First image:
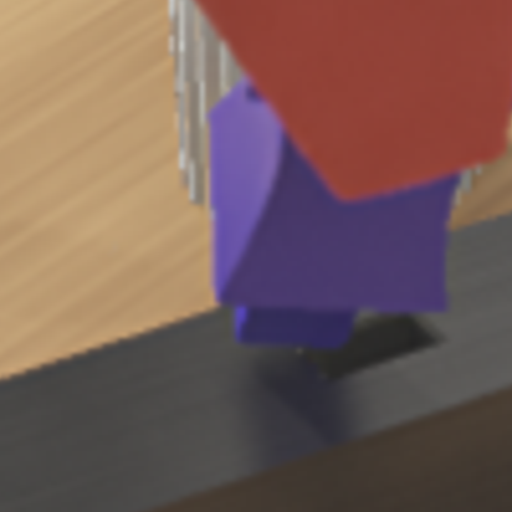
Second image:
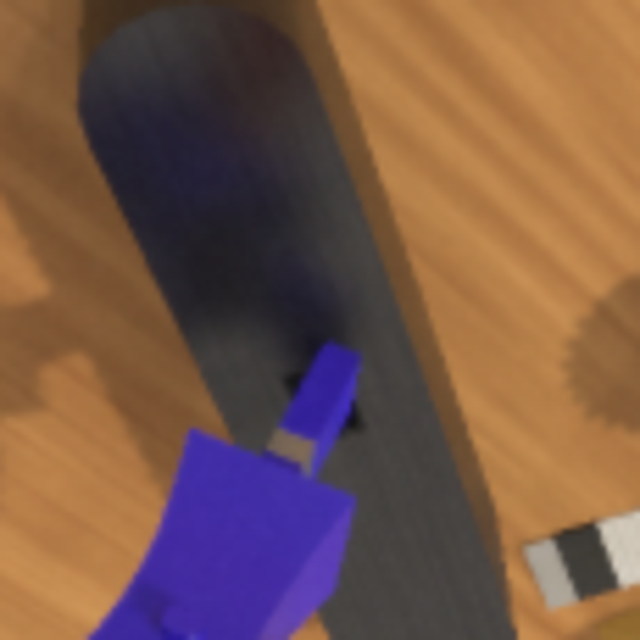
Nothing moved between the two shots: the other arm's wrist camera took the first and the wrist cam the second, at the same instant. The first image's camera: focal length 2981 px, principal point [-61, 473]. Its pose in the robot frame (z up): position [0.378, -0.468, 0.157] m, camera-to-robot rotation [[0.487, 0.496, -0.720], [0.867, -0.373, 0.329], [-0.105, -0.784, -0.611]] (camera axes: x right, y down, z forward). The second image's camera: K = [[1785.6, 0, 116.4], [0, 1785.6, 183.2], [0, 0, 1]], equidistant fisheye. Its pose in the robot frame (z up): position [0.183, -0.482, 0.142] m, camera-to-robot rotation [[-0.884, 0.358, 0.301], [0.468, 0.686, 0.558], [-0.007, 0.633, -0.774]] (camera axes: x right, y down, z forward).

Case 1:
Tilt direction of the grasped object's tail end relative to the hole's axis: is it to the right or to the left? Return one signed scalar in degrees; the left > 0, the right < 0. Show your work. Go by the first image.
Tip at [287, 327]
10 mm back along its center line: [309, 263]
If it were straight, that would be at [283, 218]
The difference has a component of 24.7 px to the right
At about 13.62 px/mm, that's 24.7 / 13.62 = 1.8 mm
Its tail end leans asin(1.8 / 10) = 10° that way, so its tip points to the left
=> -10
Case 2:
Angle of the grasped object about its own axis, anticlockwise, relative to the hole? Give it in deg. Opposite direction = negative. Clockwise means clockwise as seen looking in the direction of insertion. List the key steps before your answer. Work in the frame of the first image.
Across its tip, its midline runs from [241, 325] to [333, 329]
Matched to the hole, that would run from [246, 342] to [329, 312]
So it's rolled about 23° clockwise
=> -23
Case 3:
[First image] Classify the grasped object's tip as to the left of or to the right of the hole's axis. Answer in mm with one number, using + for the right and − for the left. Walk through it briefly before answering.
Tip at [287, 327], hole at [370, 341]
Gap along the axis ≈ 1.5 mm
Pushed straight in, it lands at [288, 343]
Its miss has a component of 82.3 px to the left
Scale that way ≈ 13.16 px/mm
Offset = 82.3 / 13.16 = 6.3 mm
=> -6.3
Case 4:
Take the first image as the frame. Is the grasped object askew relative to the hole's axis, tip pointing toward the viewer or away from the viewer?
Away
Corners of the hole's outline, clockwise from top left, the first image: [300, 344], [409, 307], [441, 339], [330, 376]
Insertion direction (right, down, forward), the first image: [0.11, 0.78, 0.61]
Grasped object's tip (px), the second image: [341, 370]
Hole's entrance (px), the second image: [325, 404]
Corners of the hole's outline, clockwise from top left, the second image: [287, 379], [336, 366], [362, 429], [314, 441]
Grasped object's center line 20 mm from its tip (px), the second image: [253, 532]
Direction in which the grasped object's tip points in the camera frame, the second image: [0.46, -0.66, 0.59]
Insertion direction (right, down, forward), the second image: [0.01, -0.63, 0.77]
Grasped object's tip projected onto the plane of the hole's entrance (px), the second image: [340, 360]
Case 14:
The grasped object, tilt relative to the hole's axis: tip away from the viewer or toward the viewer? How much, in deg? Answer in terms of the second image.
Toward, 4 degrees
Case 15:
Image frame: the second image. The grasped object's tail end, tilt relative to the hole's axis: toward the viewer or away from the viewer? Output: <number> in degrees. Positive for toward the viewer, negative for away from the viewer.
-4
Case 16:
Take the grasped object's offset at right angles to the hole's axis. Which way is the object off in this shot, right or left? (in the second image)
It's off to the right.
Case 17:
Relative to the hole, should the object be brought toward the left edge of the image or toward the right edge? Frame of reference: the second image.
It should be brought toward the left edge.
